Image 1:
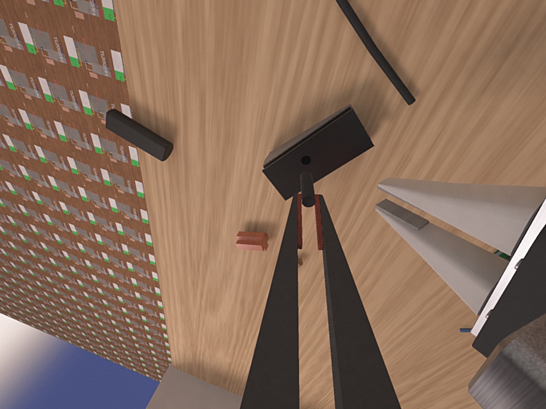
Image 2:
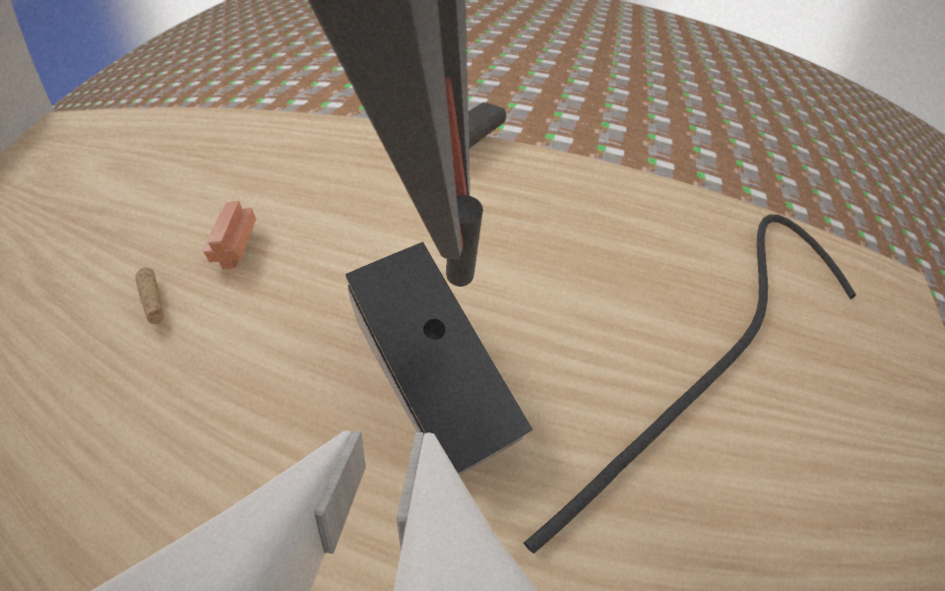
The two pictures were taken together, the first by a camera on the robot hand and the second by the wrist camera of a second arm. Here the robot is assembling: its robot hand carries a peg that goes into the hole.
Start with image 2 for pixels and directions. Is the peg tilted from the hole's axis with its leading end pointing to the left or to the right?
Right
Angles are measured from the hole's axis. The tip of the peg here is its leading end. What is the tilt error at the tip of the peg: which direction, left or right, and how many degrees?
Right, 6°
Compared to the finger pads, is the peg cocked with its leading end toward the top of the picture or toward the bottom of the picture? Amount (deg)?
0 deg
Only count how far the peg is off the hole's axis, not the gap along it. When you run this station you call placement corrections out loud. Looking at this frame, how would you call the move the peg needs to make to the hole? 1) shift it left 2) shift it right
1
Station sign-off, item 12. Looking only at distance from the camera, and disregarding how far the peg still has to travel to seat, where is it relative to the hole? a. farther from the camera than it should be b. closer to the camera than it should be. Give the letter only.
a
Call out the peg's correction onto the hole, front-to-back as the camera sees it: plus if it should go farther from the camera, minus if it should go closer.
-2.3 mm
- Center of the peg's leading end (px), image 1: (306, 176)
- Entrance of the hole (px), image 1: (306, 160)
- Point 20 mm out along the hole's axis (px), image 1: (307, 169)
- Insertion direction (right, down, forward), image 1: [0.06, -0.47, 0.88]
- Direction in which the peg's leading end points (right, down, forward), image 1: [0.06, -0.56, 0.83]
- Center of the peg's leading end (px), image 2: (460, 273)
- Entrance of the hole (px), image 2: (434, 329)
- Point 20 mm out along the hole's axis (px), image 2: (439, 307)
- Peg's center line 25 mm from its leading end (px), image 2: (464, 221)
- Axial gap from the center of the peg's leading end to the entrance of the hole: 40.6 mm
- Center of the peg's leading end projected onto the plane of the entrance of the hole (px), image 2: (444, 325)
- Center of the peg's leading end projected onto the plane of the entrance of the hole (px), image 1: (303, 156)
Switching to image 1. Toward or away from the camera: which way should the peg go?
Away from the camera
